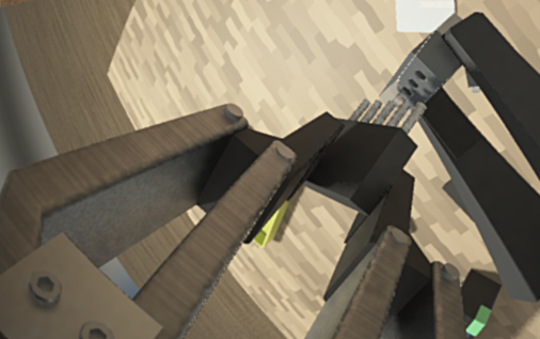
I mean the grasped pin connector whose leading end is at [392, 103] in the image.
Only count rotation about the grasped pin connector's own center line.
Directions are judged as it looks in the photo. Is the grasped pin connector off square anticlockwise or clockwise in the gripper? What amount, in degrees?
clockwise, 28°
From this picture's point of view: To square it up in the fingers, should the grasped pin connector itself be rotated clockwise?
no
